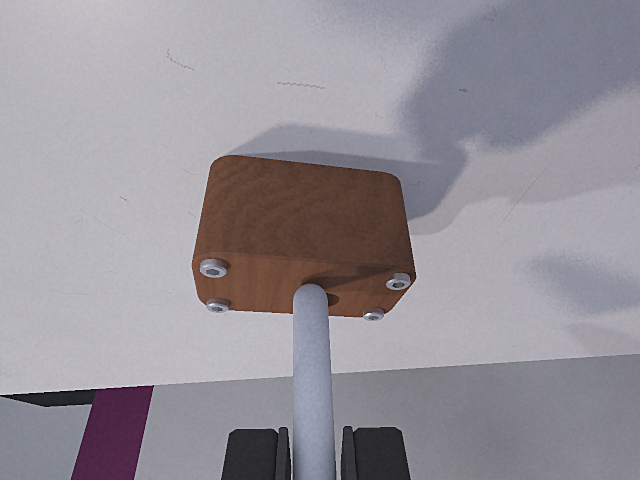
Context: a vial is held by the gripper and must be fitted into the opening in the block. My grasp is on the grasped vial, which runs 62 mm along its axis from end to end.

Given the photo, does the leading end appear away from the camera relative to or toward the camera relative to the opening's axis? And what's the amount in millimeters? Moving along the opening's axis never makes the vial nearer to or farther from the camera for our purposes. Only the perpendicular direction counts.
toward, 10 mm
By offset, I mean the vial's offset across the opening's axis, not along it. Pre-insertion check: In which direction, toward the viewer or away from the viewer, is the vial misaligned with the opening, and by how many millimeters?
Toward the viewer, 10 mm
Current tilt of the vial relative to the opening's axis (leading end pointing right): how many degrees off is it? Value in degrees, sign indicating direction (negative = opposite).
-1
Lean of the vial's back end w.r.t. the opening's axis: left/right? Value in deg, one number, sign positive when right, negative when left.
1
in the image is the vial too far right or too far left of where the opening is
too far left
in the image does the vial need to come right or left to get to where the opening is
right
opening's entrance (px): (321, 301)
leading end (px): (310, 285)
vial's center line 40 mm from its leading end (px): (314, 462)
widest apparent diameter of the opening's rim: 36 px
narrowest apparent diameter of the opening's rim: 15 px
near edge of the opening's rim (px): (321, 293)
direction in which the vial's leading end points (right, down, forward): [-0.03, -0.84, 0.55]
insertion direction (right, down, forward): [-0.01, -0.84, 0.55]
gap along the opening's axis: 0 mm
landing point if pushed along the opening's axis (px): (310, 284)
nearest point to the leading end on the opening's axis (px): (321, 301)
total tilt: 1 degree
